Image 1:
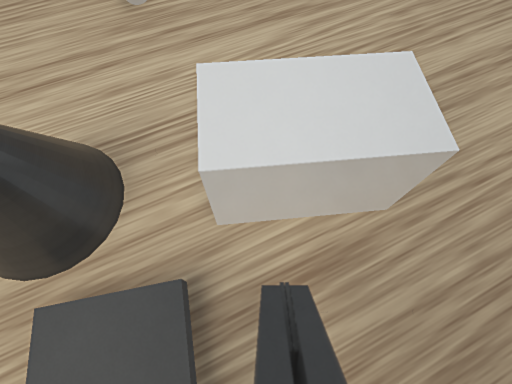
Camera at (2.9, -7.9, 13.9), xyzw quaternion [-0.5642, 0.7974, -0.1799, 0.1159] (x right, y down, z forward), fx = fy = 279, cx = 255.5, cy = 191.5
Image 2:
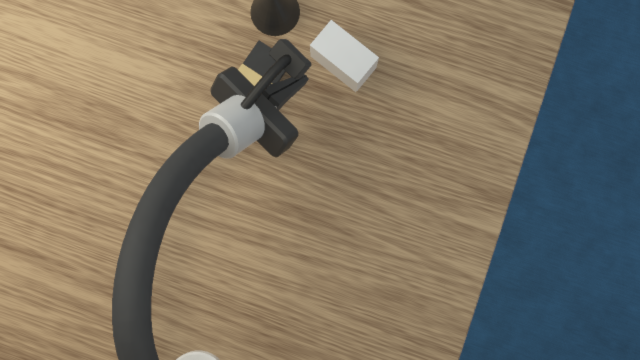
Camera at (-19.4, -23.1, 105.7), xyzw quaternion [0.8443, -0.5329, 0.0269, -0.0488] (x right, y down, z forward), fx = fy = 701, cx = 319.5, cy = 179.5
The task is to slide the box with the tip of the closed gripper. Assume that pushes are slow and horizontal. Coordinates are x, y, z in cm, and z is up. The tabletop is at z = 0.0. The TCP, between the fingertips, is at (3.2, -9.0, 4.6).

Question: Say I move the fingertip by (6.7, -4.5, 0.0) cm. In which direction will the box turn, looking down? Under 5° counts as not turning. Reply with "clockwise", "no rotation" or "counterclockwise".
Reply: no rotation
